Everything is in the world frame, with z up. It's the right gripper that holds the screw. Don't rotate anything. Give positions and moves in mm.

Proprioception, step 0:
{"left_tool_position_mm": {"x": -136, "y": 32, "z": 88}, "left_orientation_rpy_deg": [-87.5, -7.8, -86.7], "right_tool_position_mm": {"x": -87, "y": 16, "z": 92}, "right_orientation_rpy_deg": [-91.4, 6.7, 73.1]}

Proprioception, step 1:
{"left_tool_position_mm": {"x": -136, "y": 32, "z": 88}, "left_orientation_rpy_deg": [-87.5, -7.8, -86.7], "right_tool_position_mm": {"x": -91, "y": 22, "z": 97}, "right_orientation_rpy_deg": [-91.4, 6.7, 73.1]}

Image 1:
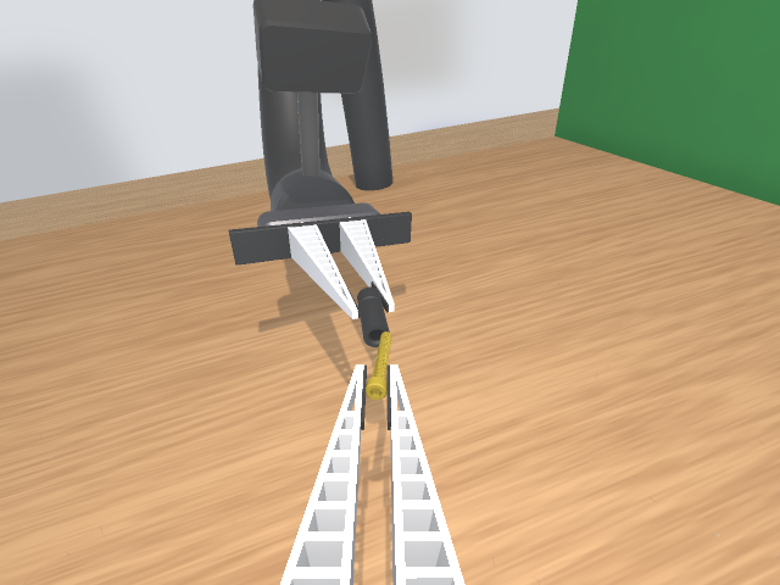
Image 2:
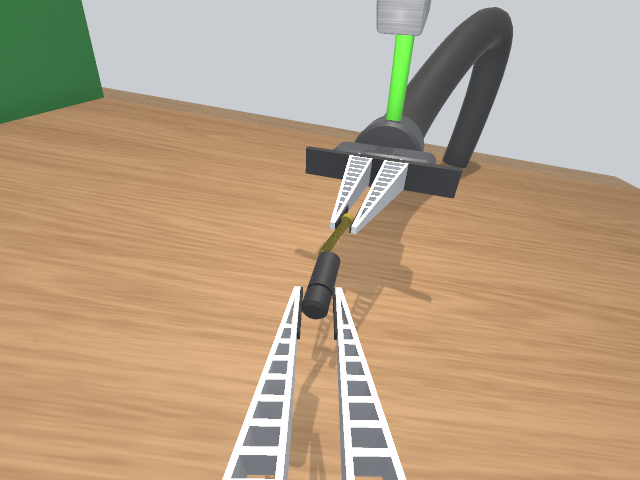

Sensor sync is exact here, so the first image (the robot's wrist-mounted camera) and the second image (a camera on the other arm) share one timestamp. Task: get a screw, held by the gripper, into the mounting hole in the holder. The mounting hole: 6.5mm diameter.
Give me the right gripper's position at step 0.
{"x": -87, "y": 16, "z": 92}
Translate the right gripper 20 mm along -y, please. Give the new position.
{"x": -91, "y": 2, "z": 97}
